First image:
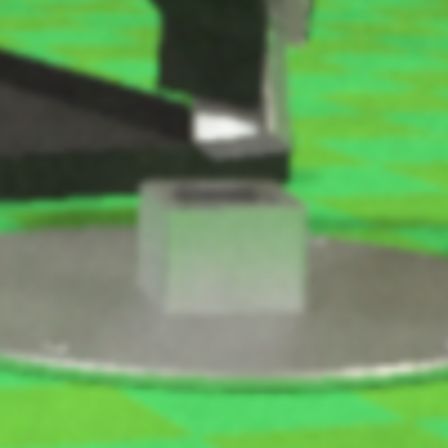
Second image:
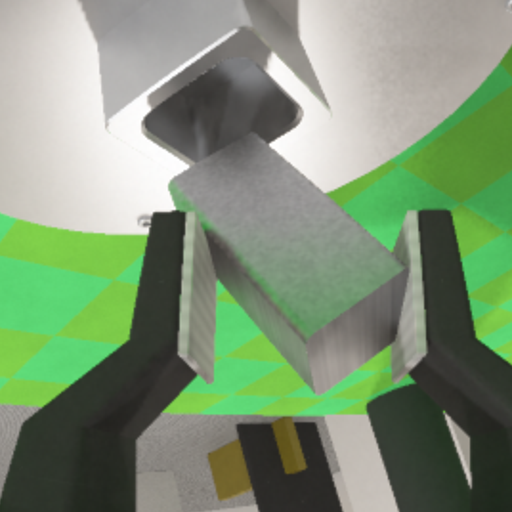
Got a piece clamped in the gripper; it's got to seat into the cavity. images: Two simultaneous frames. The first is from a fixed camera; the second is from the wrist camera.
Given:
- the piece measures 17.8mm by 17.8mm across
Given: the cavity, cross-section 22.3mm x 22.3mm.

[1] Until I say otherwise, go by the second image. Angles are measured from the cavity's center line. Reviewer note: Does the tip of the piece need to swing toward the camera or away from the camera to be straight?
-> The tip needs to swing 10° toward the camera.
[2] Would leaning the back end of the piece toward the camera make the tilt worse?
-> Yes
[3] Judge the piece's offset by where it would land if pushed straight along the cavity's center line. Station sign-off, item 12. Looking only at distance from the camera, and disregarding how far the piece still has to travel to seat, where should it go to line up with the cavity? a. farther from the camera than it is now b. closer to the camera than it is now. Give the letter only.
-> b
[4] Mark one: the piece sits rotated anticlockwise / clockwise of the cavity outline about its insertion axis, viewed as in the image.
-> clockwise
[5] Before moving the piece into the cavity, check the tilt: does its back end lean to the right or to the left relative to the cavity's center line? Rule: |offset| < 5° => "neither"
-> right
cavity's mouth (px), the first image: (223, 194)
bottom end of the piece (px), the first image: (242, 145)
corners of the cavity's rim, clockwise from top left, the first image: (162, 185), (261, 185), (286, 203), (183, 203)
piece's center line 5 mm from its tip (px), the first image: (241, 122)
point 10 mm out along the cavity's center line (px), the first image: (225, 148)
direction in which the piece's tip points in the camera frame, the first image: [0.02, 0.96, -0.27]
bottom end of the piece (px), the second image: (222, 192)
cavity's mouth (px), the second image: (224, 121)
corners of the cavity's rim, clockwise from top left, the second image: (135, 126), (240, 53), (306, 118), (211, 176)
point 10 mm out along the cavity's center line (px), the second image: (236, 163)
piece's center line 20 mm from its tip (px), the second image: (290, 261)
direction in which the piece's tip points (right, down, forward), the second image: [-0.60, -0.61, 0.53]
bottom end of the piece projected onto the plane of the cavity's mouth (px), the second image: (209, 142)
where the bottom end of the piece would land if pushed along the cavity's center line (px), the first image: (240, 198)
